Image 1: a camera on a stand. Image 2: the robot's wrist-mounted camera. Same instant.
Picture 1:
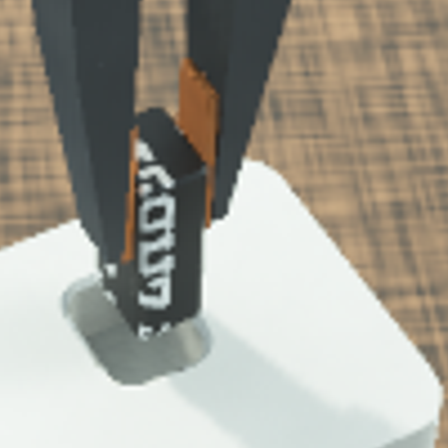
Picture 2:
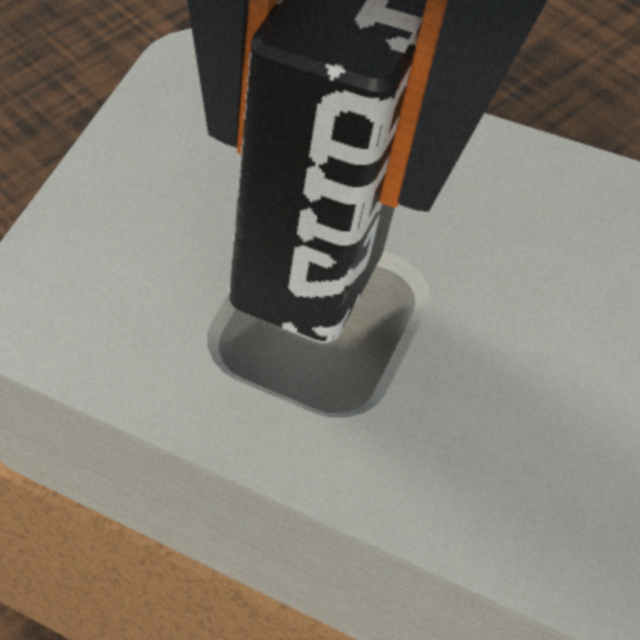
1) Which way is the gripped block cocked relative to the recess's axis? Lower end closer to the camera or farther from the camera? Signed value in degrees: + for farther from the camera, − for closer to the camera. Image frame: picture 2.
0

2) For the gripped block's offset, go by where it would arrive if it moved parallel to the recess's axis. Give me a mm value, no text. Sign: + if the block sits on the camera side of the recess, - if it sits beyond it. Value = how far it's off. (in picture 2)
-0.7

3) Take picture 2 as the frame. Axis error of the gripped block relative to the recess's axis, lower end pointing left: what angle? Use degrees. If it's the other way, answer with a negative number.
0

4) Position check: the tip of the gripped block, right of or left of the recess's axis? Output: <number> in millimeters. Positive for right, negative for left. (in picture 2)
-2.5

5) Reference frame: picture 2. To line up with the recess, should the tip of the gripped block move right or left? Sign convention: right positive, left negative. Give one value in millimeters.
2.5
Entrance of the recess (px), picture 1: (135, 321)
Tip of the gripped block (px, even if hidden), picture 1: (147, 293)
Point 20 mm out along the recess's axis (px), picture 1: (137, 257)
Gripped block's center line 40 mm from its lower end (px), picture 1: (151, 160)
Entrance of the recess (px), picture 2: (318, 316)
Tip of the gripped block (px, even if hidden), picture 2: (306, 276)
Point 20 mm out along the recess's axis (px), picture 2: (337, 219)
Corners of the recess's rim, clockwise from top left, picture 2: (283, 223), (429, 277), (358, 420), (204, 355)
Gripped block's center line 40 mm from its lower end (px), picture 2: (348, 35)
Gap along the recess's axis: 7.3 mm
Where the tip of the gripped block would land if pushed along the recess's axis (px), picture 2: (300, 308)
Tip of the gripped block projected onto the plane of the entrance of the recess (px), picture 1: (147, 316)

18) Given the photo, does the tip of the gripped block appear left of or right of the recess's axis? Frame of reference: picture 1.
Right
